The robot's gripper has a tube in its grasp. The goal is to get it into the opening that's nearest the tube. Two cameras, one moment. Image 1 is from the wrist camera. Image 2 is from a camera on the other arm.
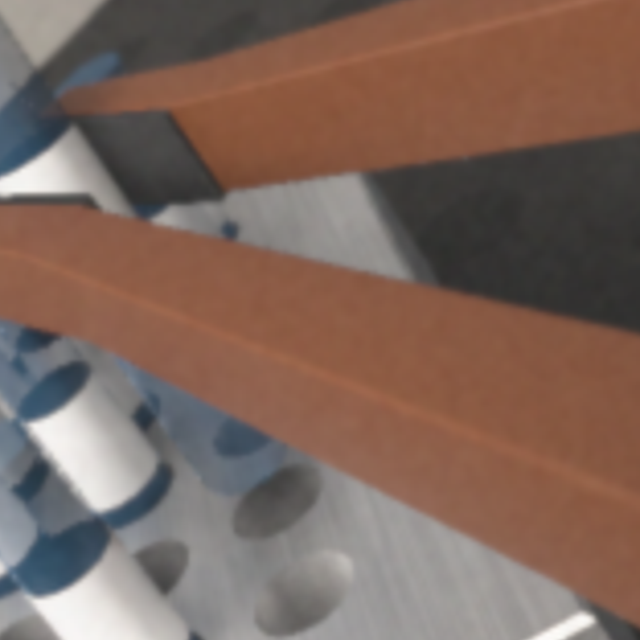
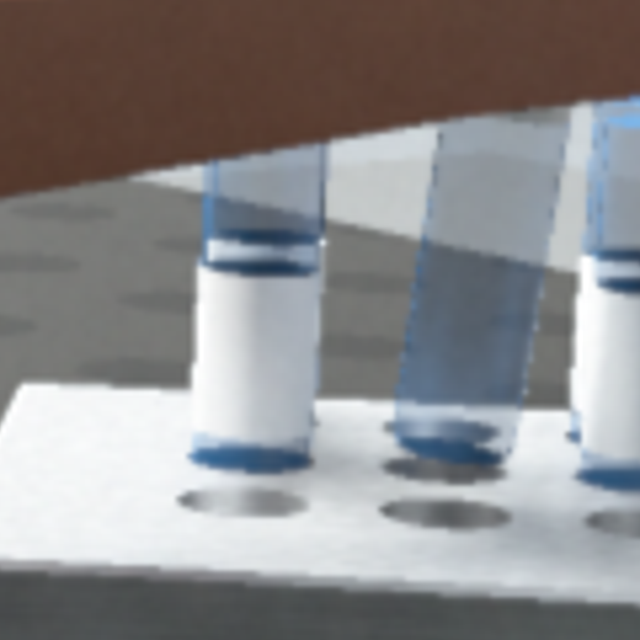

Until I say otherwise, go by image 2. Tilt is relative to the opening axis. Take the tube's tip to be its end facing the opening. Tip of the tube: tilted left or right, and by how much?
Left by 5.5°

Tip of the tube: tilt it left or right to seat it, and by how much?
Right by 5.5°

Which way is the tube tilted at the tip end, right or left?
Left
